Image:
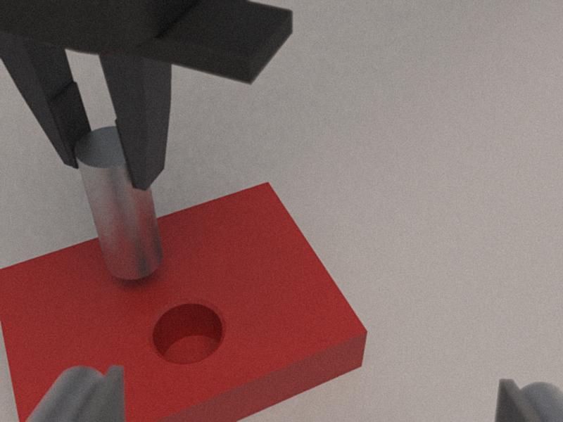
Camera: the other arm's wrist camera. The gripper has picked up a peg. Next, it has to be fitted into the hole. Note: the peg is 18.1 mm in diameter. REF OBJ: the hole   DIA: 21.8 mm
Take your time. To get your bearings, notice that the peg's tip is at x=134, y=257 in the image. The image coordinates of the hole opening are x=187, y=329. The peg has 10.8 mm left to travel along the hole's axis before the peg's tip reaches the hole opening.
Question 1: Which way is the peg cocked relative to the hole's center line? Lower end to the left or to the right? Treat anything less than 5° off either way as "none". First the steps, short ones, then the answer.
Lower end at x=134, y=257
30 mm back along its center line: x=118, y=189
If it were straight, that would be at x=116, y=191
The difference has a component of 3.1 px to the right
At about 3.57 px/mm, that's 3.1 / 3.57 = 0.9 mm
Its top leans asin(0.9 / 30) = 2° that way, so its lower end points to the left
=> none
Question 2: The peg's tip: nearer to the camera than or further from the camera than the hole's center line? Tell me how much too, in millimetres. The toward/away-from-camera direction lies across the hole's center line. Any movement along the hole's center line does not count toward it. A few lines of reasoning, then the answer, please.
Lower end at x=134, y=257, hole at x=187, y=329
Gap along the axis ≈ 10.8 mm
Pushed straight in, it lands at x=140, y=278
Its miss has a component of 61.7 px further from the camera
Scale that way ≈ 2.48 px/mm
Offset = 61.7 / 2.48 = 24.9 mm
=> 24.9 mm further
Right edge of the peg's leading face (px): x=162, y=251
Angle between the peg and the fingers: 3°
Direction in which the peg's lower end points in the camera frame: [-0.02, 0.71, 0.70]
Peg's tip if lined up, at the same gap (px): x=183, y=309
